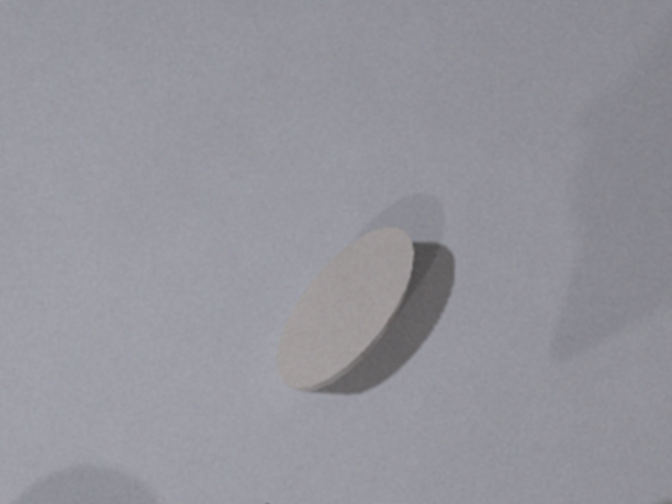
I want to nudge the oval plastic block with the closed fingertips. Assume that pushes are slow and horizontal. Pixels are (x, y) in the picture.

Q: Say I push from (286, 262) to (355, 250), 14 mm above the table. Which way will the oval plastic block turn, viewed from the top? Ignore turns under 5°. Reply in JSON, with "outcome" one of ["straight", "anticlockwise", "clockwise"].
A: {"outcome": "clockwise"}

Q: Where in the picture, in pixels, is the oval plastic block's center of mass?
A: (347, 309)

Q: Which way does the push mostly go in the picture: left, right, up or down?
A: right
